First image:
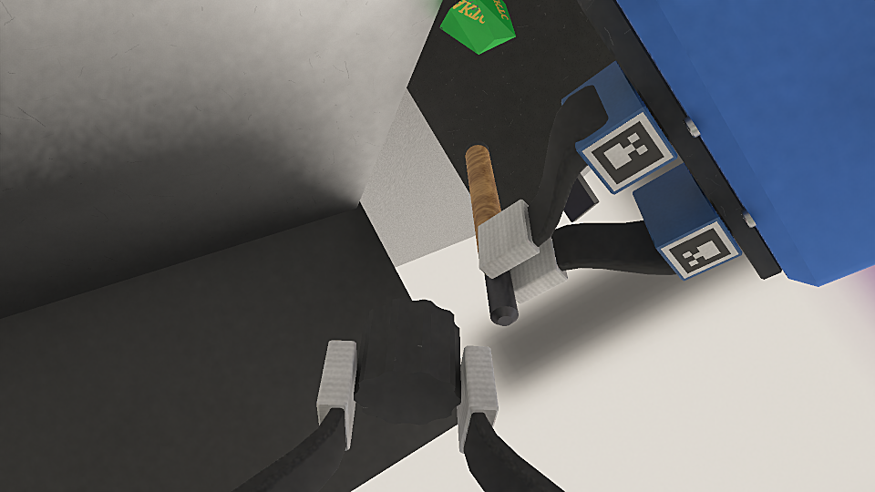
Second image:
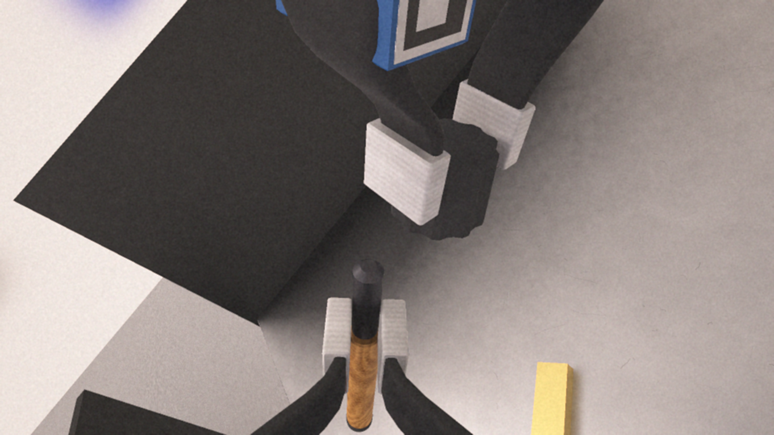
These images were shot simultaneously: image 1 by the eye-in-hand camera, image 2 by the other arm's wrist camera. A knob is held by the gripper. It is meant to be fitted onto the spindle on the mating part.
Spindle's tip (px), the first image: (505, 321)
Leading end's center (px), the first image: (411, 328)
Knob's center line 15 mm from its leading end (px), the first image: (408, 376)
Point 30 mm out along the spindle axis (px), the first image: (521, 416)
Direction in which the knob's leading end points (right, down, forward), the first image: [0.02, -0.69, 0.72]
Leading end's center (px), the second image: (437, 208)
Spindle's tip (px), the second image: (368, 266)
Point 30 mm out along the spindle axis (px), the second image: (374, 174)
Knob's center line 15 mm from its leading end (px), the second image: (443, 164)
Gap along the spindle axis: 3.8 mm
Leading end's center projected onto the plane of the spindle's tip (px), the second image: (435, 218)
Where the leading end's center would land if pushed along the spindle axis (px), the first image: (412, 318)

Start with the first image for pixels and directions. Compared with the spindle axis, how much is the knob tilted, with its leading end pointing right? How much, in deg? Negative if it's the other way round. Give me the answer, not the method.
+2

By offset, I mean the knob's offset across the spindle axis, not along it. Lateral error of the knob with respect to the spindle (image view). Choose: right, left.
Left

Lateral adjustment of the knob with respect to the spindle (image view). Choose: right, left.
Right

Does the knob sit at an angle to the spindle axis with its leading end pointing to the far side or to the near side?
Near side

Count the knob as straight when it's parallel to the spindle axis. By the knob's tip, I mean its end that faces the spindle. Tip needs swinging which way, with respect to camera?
Away from the camera.

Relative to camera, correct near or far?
Far

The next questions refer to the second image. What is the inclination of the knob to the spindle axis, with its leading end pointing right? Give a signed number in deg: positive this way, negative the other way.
+3

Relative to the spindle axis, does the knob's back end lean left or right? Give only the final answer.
Left
